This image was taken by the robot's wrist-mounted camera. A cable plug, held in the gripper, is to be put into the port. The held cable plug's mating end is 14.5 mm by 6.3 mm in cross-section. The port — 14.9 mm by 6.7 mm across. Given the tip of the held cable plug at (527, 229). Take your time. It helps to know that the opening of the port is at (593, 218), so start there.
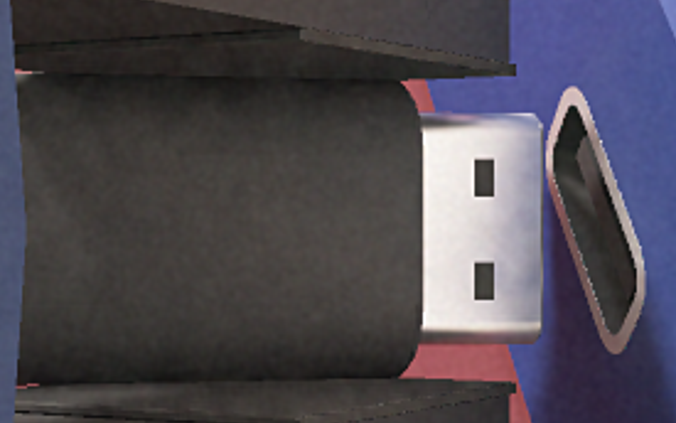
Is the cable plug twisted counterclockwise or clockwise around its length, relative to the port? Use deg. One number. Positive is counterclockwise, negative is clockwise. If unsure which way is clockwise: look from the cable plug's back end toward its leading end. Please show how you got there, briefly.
Across its leading end, its midline runs from (527, 342) to (528, 115)
Matched to the port, that would run from (552, 321) to (505, 143)
So it's rolled about 39° clockwise
So: -39
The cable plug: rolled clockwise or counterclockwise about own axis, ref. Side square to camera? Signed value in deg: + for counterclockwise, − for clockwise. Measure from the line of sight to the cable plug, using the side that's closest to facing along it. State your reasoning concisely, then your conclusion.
Across its leading end, its midline runs from (527, 342) to (528, 115)
Square to the camera, that would run from (527, 342) to (528, 115)
So it's rolled about 0°
So: 0
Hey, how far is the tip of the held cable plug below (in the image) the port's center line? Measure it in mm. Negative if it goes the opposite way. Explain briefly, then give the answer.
Leading end at (527, 229), port at (593, 218)
Gap along the axis ≈ 2.7 mm
Pushed straight in, it lands at (567, 226)
Its miss has a component of 6.5 px down in the image
Scale that way ≈ 15.96 px/mm
Offset = 6.5 / 15.96 = 0.4 mm
So: 0.4
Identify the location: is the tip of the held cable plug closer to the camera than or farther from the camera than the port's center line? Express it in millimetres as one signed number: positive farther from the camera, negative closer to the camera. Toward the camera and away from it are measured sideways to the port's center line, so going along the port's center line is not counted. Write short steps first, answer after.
Leading end at (527, 229), port at (593, 218)
Gap along the axis ≈ 2.7 mm
Pushed straight in, it lands at (567, 226)
Its miss has a component of 26.3 px farther from the camera
Scale that way ≈ 5.78 px/mm
Offset = 26.3 / 5.78 = 4.6 mm
So: 4.6
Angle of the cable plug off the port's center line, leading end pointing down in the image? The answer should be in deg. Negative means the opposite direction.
4
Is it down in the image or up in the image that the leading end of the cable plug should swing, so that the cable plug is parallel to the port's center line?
Up
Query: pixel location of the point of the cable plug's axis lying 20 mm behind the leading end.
(217, 229)
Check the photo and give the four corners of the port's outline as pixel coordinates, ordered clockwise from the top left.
(573, 92), (643, 281), (613, 347), (548, 162)
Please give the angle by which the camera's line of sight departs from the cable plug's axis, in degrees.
71
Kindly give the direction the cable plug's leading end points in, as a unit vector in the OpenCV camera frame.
[0.97, 0.00, 0.24]
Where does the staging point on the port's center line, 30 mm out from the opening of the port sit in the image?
(106, 250)
